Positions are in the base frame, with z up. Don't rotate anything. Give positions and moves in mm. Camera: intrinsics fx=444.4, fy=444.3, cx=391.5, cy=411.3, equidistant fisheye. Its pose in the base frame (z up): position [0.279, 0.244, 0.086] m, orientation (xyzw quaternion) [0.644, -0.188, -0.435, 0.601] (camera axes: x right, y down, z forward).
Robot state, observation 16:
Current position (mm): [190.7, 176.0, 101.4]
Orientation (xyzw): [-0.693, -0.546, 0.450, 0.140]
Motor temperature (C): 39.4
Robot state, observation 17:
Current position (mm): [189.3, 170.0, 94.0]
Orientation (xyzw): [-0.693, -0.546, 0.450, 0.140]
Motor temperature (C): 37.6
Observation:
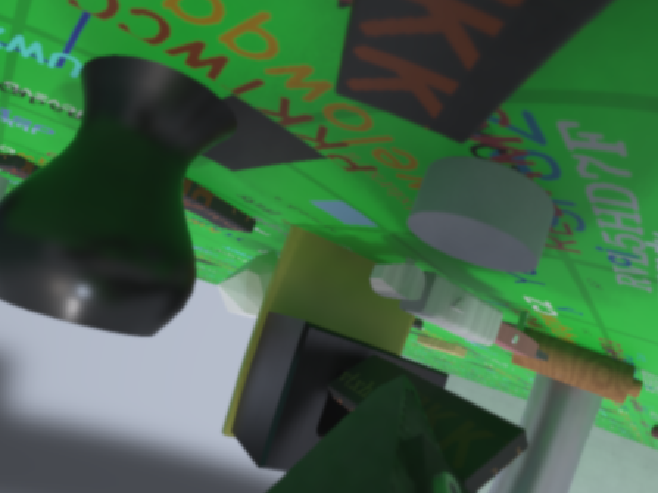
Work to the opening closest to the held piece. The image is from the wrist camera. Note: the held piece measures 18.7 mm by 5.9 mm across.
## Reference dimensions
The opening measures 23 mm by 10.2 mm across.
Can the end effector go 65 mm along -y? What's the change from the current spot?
[0.0, -65.0, 0.0]
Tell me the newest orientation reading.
[-0.693, -0.546, 0.450, 0.140]
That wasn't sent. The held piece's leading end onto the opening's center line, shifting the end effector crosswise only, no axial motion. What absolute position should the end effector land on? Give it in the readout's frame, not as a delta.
[189.3, 170.5, 104.2]
